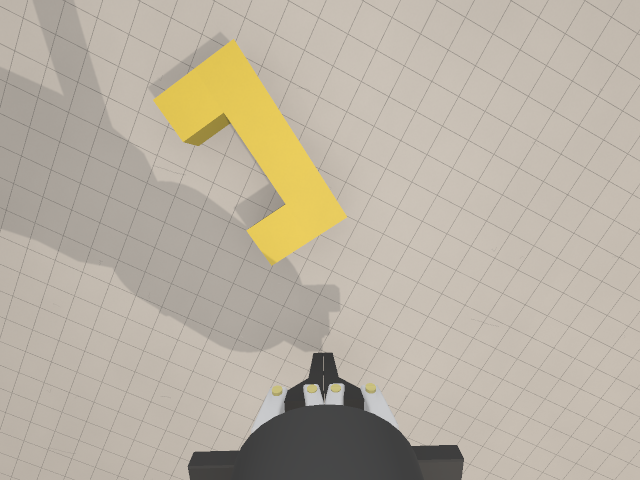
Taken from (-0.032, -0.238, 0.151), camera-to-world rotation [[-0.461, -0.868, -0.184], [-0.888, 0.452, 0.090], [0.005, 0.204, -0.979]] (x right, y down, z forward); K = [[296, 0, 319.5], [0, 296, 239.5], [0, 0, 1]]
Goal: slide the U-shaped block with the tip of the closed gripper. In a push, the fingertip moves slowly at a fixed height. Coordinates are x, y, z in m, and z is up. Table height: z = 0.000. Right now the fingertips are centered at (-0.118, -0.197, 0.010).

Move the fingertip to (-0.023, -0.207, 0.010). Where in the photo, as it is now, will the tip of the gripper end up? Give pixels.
(250, 192)

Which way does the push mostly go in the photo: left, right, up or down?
up

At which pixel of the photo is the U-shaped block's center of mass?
(264, 157)

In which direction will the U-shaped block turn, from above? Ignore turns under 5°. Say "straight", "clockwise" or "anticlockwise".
clockwise
